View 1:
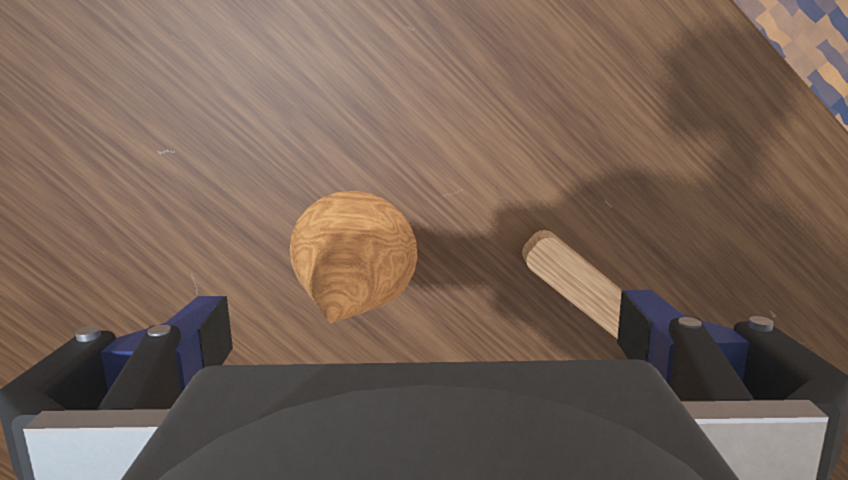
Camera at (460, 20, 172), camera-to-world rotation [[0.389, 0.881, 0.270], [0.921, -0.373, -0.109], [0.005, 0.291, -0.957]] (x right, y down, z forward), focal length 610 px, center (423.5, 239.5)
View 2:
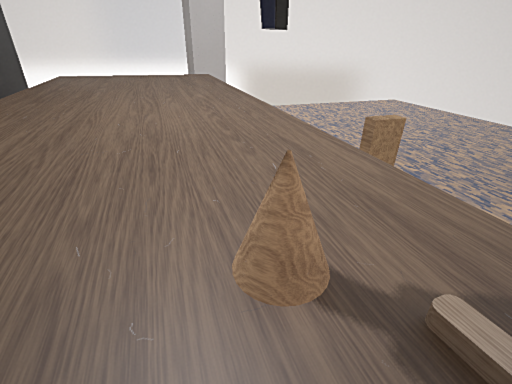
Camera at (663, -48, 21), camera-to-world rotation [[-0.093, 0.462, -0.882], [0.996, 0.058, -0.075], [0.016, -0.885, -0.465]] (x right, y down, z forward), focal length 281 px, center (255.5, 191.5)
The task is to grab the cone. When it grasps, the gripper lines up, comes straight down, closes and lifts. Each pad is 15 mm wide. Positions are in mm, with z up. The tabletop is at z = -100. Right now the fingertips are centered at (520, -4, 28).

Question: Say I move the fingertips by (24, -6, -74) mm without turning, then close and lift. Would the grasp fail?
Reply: No.

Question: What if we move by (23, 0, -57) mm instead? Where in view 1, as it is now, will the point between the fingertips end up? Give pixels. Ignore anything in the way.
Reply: (449, 308)

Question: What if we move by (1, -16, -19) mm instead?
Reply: (375, 314)

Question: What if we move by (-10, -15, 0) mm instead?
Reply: (353, 308)

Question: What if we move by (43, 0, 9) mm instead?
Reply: (488, 473)
